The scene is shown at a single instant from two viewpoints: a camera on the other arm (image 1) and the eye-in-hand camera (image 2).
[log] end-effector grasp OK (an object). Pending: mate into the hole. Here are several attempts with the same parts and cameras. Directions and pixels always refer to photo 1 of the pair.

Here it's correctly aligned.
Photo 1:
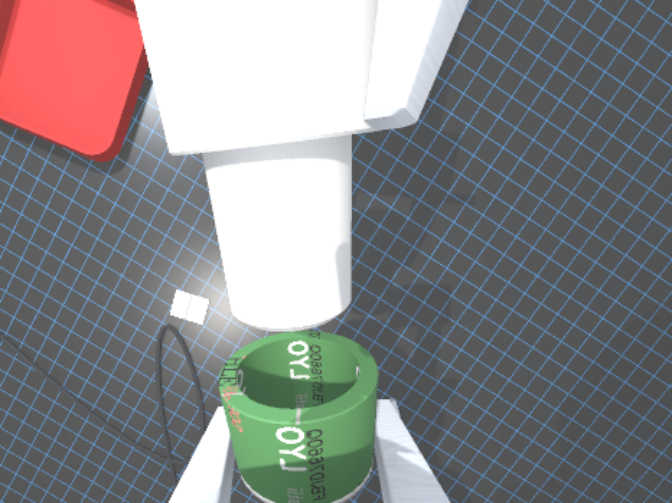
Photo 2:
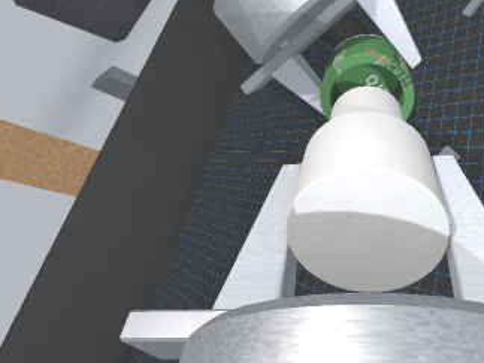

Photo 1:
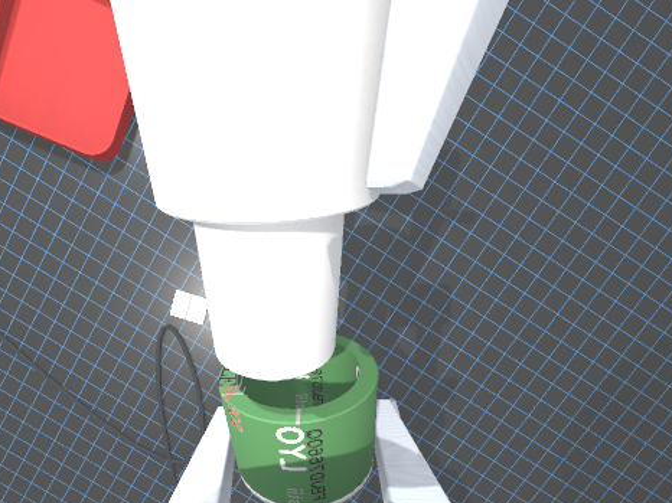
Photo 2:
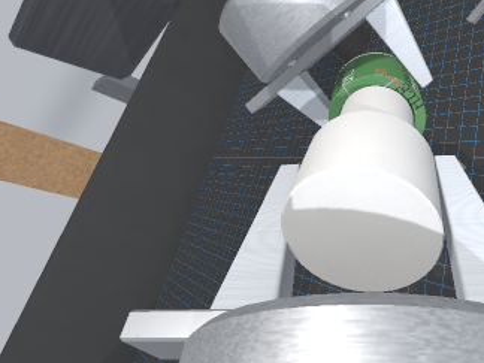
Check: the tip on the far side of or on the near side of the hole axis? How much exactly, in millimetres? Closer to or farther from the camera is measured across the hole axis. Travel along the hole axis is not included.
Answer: near side, 5.2 mm
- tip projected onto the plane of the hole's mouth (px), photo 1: (279, 381)
